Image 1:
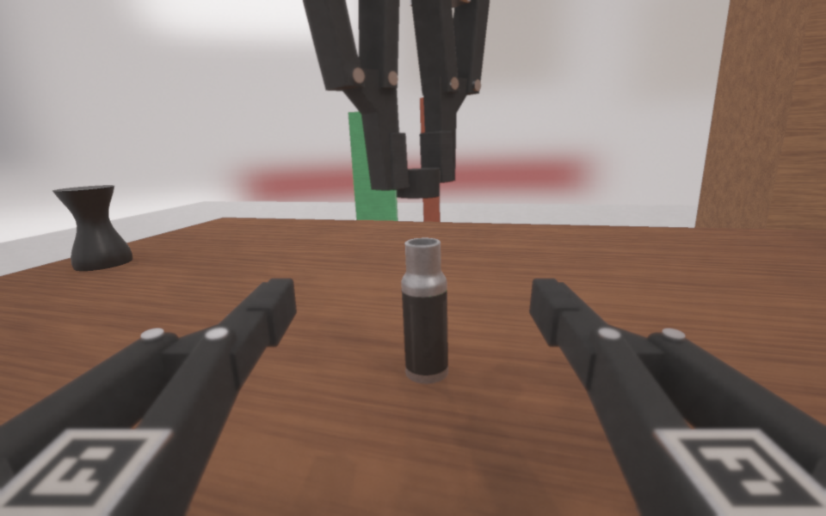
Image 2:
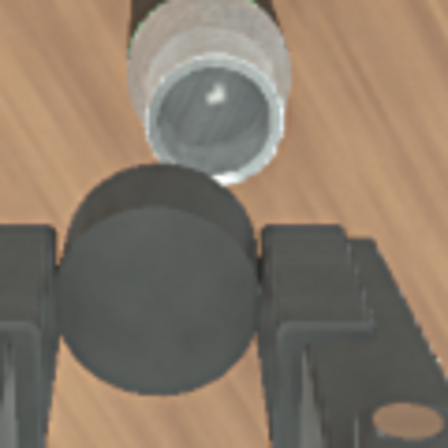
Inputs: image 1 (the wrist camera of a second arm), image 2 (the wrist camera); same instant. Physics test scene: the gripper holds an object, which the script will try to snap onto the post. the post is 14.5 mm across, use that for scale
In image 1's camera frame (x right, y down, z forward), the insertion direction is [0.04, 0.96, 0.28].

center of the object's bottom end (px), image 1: (418, 196)
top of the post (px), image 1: (422, 241)
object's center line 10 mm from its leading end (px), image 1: (417, 172)
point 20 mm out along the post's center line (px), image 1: (421, 192)
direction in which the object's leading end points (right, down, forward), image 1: [0.02, 0.97, 0.24]
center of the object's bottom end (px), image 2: (161, 252)
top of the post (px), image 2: (214, 122)
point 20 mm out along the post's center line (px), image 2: (222, 187)
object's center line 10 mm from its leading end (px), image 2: (157, 297)
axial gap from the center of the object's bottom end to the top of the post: 17.2 mm
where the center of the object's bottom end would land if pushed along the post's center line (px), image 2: (161, 190)
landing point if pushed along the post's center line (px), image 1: (419, 236)
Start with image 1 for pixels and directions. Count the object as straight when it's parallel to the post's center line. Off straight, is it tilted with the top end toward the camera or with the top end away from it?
Top away
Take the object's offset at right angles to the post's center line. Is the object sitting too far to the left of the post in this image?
Yes
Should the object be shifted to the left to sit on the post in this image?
No
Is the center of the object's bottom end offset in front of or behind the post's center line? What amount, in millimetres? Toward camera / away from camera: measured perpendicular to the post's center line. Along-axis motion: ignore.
9.3 mm behind
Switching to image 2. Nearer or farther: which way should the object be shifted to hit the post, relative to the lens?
Nearer
